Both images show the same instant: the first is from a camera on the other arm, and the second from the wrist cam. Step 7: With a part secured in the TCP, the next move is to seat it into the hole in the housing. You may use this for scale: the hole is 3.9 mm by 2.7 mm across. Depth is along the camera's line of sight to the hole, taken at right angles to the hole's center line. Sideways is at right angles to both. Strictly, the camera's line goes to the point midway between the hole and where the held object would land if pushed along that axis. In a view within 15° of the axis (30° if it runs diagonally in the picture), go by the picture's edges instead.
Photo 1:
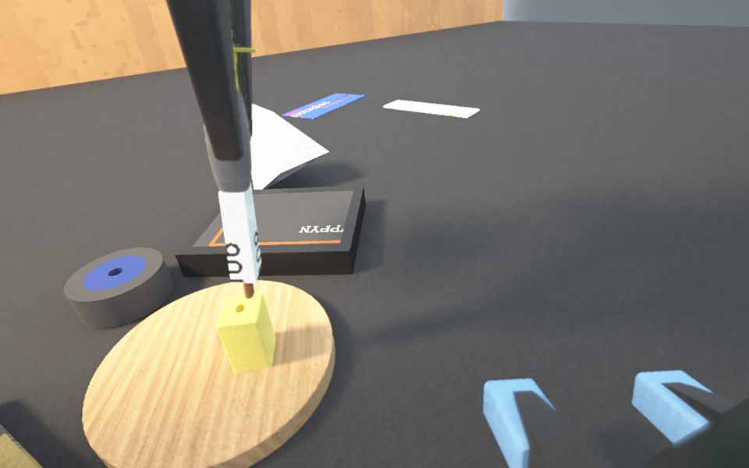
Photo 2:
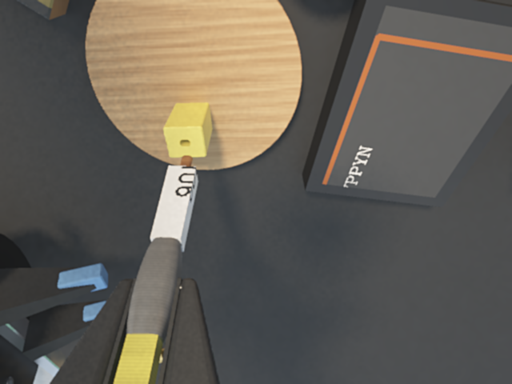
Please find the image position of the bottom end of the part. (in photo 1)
(249, 295)
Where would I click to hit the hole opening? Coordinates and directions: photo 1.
(240, 308)
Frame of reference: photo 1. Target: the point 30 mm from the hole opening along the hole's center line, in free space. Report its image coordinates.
(210, 220)
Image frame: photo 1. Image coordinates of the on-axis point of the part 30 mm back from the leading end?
(237, 203)
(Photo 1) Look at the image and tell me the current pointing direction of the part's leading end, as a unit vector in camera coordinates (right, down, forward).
[-0.06, 0.86, 0.51]
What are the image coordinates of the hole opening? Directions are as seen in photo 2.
(185, 143)
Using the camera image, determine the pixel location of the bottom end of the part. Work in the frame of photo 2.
(187, 157)
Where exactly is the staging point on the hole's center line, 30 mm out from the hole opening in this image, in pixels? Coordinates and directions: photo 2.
(164, 201)
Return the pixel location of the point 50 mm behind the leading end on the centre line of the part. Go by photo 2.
(153, 303)
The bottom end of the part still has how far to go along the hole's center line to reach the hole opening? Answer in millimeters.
4 mm
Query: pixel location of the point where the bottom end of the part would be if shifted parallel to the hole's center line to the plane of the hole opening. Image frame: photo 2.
(189, 152)
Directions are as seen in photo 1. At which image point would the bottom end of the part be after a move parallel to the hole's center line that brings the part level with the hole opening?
(252, 304)
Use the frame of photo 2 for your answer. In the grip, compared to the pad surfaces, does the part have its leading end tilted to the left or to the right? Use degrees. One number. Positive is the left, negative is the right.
0.0
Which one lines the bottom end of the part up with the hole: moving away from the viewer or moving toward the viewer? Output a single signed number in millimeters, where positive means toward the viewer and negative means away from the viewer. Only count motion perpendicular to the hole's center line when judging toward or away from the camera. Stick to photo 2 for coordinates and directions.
3
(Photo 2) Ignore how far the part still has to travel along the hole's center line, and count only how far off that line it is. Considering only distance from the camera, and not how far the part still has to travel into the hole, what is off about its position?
It is too far from the camera
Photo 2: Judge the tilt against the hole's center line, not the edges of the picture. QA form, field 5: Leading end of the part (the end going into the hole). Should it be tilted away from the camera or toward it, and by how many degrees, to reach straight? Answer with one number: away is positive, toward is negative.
6.8°
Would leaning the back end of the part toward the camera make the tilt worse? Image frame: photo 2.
No
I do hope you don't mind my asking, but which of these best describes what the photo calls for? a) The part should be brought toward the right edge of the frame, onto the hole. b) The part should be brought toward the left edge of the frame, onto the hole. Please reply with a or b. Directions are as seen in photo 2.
b
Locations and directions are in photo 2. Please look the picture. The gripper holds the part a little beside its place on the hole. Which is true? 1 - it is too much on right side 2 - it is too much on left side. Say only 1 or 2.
1
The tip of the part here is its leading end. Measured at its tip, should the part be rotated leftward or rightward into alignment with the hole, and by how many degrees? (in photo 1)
Rightward, 7.1°
